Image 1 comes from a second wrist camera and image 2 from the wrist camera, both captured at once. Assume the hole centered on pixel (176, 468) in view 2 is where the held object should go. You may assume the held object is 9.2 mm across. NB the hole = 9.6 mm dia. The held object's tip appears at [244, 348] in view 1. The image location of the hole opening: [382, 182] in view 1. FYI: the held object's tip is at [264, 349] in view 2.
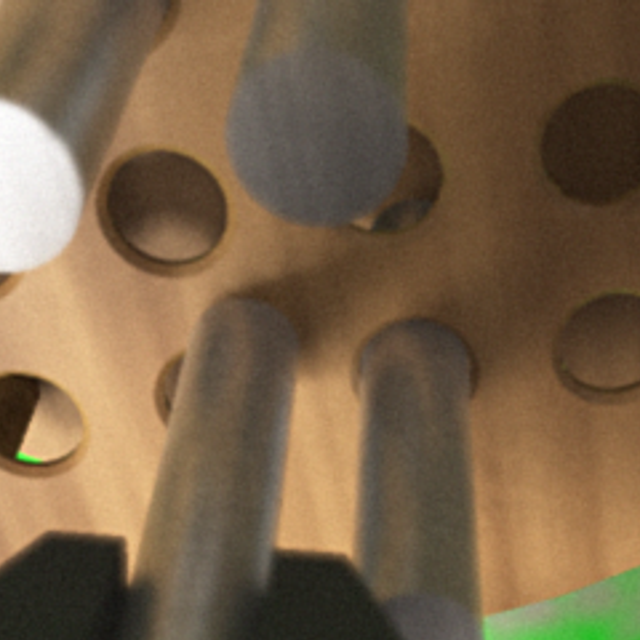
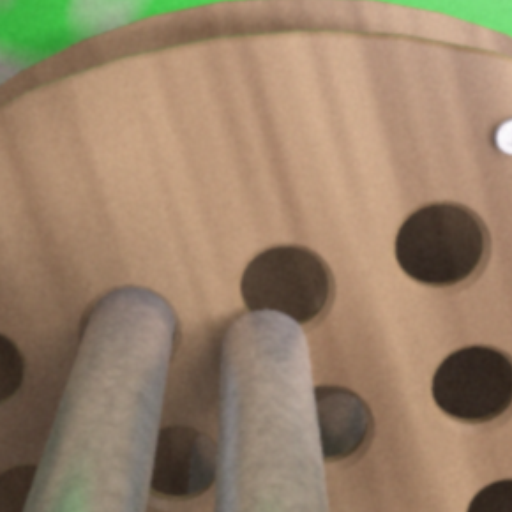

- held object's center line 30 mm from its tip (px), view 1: [205, 570]
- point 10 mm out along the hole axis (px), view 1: [380, 238]
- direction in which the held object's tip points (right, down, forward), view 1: [-0.01, -0.65, 0.76]
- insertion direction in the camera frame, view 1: [-0.01, -0.65, 0.76]
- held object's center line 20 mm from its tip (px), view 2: [269, 473]
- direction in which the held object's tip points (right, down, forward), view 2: [-0.03, -0.20, 0.98]
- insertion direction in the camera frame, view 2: [-0.03, -0.20, 0.98]
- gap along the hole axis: 1.3 mm
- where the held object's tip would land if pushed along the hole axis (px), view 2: [264, 343]
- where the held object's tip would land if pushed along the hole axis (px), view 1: [246, 341]

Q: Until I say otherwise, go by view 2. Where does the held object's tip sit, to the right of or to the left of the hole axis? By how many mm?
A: right, 9.1 mm

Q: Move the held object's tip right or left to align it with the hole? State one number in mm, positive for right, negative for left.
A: -9.1

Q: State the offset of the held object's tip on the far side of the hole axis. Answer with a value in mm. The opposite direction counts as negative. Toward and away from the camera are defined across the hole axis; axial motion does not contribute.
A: -15.6

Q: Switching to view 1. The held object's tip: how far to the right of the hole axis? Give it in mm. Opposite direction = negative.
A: -9.3

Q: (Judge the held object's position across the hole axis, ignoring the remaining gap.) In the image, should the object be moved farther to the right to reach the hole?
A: Yes
